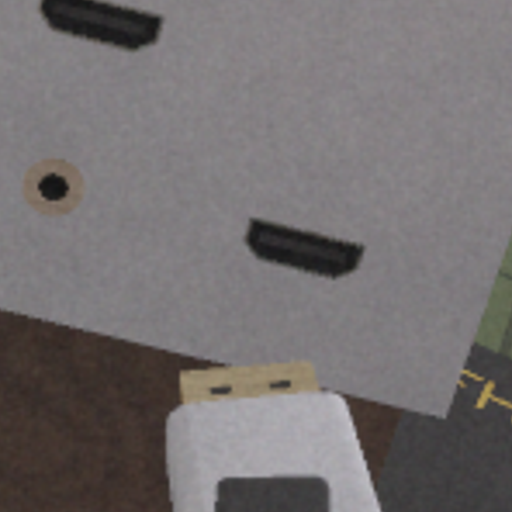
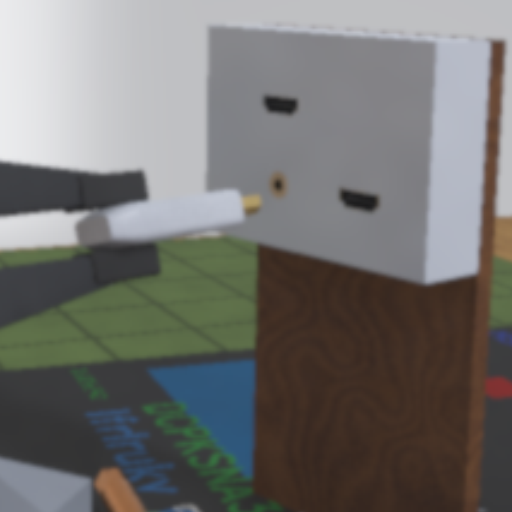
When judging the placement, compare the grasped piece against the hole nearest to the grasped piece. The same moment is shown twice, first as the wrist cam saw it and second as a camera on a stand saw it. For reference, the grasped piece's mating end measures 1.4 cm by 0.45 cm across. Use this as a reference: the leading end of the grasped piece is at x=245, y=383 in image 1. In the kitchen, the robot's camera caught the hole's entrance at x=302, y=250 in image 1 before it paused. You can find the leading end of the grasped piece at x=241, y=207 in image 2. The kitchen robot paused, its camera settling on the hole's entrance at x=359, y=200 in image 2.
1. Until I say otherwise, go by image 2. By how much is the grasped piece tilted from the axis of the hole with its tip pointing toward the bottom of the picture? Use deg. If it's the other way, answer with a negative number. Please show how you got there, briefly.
Tip at x=241, y=207
30 mm back along its center line: x=155, y=221
If it were straight, that would be at x=144, y=219
The difference has a component of 2.8 px toward the bottom of the picture
At about 4.25 px/mm, that's 2.8 / 4.25 = 0.7 mm
Its rear end leans asin(0.7 / 30) = 1° that way, so its tip points toward the top of the picture
Final answer: -1
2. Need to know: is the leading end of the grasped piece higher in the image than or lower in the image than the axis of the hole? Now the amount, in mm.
2.1 mm higher
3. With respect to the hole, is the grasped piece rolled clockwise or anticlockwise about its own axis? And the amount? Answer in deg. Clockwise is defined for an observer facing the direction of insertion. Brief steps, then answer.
Across its tip, its midline runs from x=240, y=199 to x=243, y=216
Matched to the hole, that would run from x=241, y=199 to x=241, y=216
So it's rolled about 16° anticlockwise
Final answer: 16 deg anticlockwise
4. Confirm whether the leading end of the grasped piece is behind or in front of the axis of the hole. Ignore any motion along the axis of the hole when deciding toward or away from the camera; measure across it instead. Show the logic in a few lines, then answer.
Image 2: tip at x=241, y=207, hole at x=359, y=200
Image 1: tip at x=245, y=383, hole at x=302, y=250
Let g be the gap along the axis, d the offset away from image 2's camera, and s the offset downward in image 2
s ≈ -2.1 mm
In image 2 it looks 29.7 mm out along the axis: 0.71 g + 0.71 d = 29.7
In image 1 it looks -6.9 mm across the axis (right is positive): -0.99 d - 0.11 s = -6.9
Solving: g = 34.6 mm, d = 7.2 mm
Final answer: Behind
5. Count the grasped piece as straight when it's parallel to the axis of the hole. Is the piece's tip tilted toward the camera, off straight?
No.
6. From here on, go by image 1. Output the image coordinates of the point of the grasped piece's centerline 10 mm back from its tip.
x=258, y=439
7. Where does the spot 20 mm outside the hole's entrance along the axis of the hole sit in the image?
x=307, y=331
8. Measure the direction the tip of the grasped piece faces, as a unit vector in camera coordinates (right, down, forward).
[-0.15, -0.30, 0.94]
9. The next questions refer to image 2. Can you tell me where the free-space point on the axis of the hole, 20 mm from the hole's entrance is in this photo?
x=304, y=208
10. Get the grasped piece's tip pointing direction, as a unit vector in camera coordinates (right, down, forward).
[0.61, -0.13, 0.78]
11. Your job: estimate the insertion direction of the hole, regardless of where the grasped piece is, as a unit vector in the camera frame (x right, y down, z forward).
[0.71, -0.12, 0.70]
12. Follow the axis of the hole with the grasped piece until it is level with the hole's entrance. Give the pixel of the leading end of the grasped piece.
x=339, y=195
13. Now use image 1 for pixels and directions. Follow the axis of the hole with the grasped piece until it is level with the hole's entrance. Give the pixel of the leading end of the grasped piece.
x=246, y=233
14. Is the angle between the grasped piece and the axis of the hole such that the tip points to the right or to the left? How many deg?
7 deg left
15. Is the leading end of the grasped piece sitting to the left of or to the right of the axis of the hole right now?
Left
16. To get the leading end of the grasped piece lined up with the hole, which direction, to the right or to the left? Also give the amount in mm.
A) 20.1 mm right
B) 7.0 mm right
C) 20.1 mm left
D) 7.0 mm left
B
